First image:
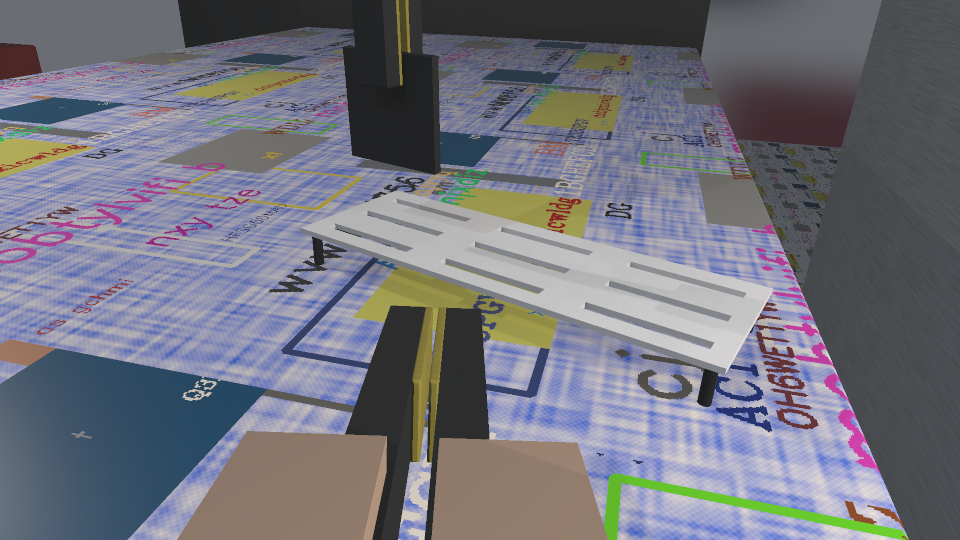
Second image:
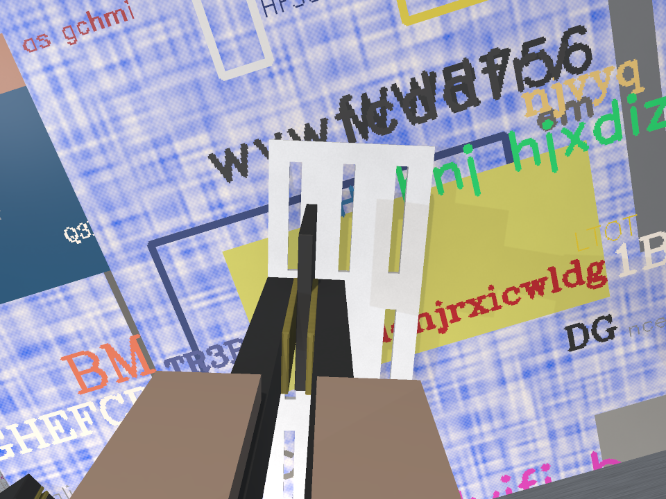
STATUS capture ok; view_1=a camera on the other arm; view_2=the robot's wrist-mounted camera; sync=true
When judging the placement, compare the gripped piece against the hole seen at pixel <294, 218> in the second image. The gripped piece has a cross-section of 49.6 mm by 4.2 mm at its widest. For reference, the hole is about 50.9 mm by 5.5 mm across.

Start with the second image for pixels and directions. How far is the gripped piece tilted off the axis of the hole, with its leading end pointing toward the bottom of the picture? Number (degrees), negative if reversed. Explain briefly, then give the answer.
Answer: Leading end at [309, 266]
30 mm back along its center line: [306, 293]
If it were straight, that would be at [309, 293]
The difference has a component of 0.4 px toward the top of the picture
At about 2.81 px/mm, that's 0.4 / 2.81 = 0.1 mm
Its back end leans asin(0.1 / 30) = 0° that way
=> 0

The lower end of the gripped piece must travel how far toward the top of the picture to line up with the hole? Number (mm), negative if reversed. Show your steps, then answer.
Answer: Leading end at [309, 266], hole at [294, 218]
Gap along the axis ≈ 36.9 mm
Pushed straight in, it lands at [309, 242]
Its miss has a component of 24.5 px toward the bottom of the picture
Scale that way ≈ 2.1 px/mm
Offset = 24.5 / 2.1 = 11.7 mm
=> +11.7

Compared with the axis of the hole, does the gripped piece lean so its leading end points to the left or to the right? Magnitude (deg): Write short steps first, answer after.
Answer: Leading end at [309, 266]
30 mm back along its center line: [306, 293]
If it were straight, that would be at [309, 293]
The difference has a component of 3.4 px to the left
At about 3.0 px/mm, that's 3.4 / 3.0 = 1.1 mm
Its back end leans asin(1.1 / 30) = 2° that way, so its leading end points to the right
=> 2 degrees right
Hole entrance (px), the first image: [368, 237]
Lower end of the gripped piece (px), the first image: [394, 163]
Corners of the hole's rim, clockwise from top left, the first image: [327, 226], [335, 223], [413, 248], [406, 251]
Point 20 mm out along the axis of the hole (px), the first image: [367, 197]
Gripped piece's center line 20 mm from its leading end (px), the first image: [392, 120]
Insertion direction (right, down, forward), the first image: [-0.02, 0.90, 0.43]
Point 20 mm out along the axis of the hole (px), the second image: [293, 227]
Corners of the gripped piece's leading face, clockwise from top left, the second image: [306, 203], [317, 204], [313, 324], [302, 324]
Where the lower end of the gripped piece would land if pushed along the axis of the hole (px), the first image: [396, 237]
